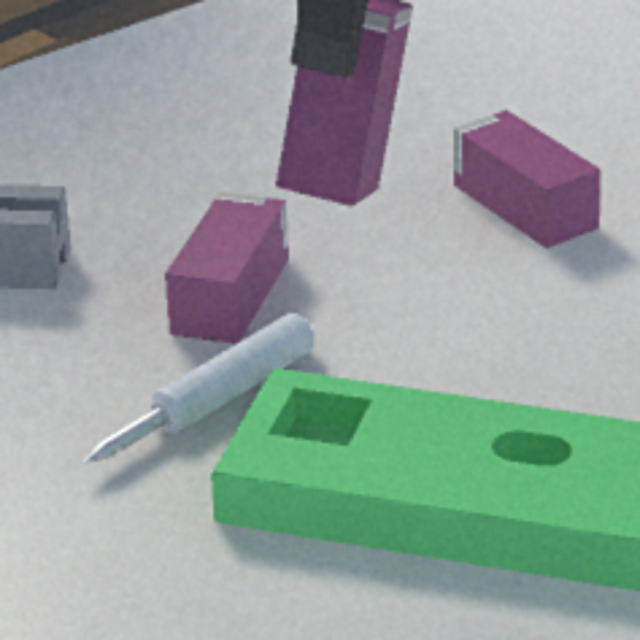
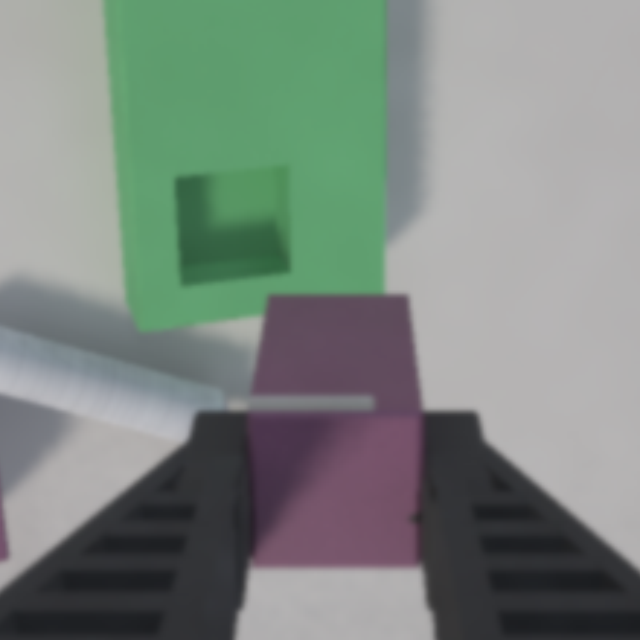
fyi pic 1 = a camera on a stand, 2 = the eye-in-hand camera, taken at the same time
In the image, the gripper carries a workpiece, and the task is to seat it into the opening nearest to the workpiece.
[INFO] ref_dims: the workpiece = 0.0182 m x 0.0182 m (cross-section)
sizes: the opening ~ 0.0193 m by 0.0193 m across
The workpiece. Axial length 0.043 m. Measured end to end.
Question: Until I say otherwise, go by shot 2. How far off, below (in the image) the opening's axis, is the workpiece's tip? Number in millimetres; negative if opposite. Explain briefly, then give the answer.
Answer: Tip at (338, 359), opening at (234, 226)
Gap along the axis ≈ 60.2 mm
Pushed straight in, it lands at (228, 207)
Its miss has a component of 19.3 px toward the top of the picture
Scale that way ≈ 5.69 px/mm
Offset = 19.3 / 5.69 = 3.4 mm
=> -3.4
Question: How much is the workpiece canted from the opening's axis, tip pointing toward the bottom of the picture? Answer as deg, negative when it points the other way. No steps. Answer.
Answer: +7
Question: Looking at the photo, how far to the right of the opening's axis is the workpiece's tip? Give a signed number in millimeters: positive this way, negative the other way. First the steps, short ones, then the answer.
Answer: Tip at (338, 359), opening at (234, 226)
Gap along the axis ≈ 60.2 mm
Pushed straight in, it lands at (228, 207)
Its miss has a component of 5.5 px to the left
Scale that way ≈ 5.91 px/mm
Offset = 5.5 / 5.91 = 0.9 mm
=> -0.9
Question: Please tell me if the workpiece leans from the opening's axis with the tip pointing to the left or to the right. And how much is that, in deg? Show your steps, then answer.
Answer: Tip at (338, 359)
30 mm back along its center line: (336, 445)
If it were straight, that would be at (417, 467)
The difference has a component of 77.1 px to the left
At about 8.4 px/mm, that's 77.1 / 8.4 = 9.2 mm
Its back end leans asin(9.2 / 30) = 18° that way, so its tip points to the right
=> 18° right
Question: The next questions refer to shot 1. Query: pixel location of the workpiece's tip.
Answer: (327, 190)
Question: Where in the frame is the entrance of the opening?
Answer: (320, 416)
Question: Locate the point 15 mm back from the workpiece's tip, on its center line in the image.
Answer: (339, 124)
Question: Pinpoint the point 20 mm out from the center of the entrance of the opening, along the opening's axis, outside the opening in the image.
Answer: (317, 343)
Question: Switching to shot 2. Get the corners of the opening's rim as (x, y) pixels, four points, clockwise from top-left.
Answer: (173, 177), (289, 164), (291, 273), (180, 287)
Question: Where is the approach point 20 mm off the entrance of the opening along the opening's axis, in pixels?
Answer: (265, 270)
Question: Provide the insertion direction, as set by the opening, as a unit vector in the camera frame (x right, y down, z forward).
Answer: [-0.31, -0.43, 0.85]
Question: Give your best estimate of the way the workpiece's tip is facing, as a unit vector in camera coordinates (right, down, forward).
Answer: [0.00, -0.34, 0.94]
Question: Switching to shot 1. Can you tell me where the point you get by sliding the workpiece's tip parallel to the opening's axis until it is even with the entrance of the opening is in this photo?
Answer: (335, 416)
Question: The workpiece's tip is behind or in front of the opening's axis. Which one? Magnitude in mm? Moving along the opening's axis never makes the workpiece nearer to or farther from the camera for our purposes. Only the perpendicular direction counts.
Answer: 0.2 mm in front
